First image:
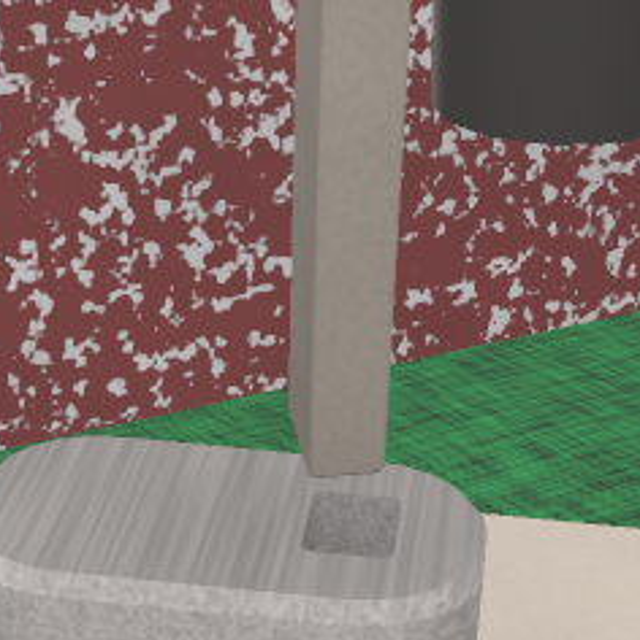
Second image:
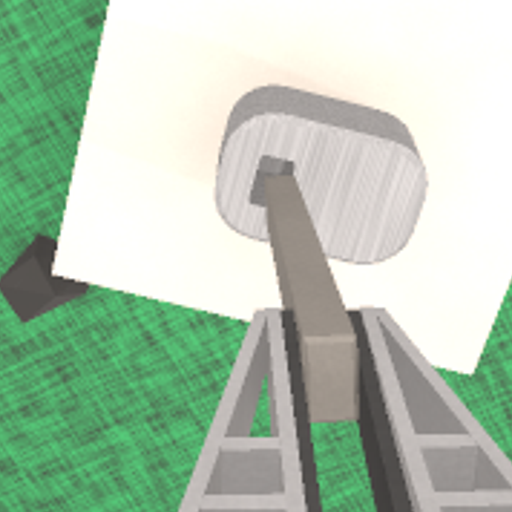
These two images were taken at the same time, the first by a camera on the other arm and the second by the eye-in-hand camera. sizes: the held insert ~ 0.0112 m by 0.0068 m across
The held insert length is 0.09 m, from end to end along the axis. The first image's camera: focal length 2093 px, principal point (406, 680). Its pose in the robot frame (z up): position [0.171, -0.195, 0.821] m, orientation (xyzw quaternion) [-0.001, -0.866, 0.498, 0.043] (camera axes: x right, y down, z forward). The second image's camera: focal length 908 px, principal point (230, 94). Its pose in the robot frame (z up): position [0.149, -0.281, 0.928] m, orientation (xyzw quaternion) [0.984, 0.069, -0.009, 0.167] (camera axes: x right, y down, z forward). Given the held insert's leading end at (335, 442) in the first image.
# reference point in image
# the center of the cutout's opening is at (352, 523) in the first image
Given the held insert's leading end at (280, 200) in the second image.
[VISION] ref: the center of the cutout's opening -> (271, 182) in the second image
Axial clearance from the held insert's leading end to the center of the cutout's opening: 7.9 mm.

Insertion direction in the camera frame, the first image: [-0.07, 0.86, 0.50]
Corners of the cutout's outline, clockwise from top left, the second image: (261, 153), (296, 162), (281, 211), (247, 203)
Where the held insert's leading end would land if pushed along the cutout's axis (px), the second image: (280, 185)
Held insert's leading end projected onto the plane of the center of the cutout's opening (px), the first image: (330, 521)
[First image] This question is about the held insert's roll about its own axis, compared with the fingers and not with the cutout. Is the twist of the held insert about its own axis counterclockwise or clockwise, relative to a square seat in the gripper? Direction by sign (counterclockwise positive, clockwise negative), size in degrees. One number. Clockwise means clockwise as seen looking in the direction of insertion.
2.3
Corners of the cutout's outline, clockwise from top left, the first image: (314, 490), (403, 498), (392, 559), (299, 550)
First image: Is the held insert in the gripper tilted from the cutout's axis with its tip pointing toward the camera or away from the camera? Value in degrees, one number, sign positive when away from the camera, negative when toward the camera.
11.9
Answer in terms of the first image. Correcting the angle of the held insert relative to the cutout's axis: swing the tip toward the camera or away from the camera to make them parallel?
Toward
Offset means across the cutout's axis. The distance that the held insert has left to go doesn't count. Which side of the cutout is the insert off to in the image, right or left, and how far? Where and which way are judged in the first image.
Left, 2.0 mm
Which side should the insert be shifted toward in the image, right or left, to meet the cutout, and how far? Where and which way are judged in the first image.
Right, 2.0 mm
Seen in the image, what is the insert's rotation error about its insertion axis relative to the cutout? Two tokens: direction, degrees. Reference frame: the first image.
anticlockwise 17.1
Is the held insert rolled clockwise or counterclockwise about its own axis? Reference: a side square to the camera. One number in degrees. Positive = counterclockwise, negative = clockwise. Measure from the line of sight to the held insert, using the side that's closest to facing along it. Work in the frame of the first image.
12.1
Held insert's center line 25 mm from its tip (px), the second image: (289, 231)
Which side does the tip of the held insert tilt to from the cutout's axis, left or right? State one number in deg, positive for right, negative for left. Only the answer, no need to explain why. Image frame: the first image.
1.0
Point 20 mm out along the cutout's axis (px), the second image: (271, 223)
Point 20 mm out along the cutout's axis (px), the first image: (366, 317)
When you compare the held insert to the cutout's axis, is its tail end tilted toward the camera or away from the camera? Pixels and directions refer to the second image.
Toward
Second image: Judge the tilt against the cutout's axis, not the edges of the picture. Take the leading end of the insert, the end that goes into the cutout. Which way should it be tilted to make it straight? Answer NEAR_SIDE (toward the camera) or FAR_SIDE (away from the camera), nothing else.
NEAR_SIDE
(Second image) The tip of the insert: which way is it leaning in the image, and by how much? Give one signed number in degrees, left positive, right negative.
3.4°
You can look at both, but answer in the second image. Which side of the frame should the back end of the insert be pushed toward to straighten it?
Left
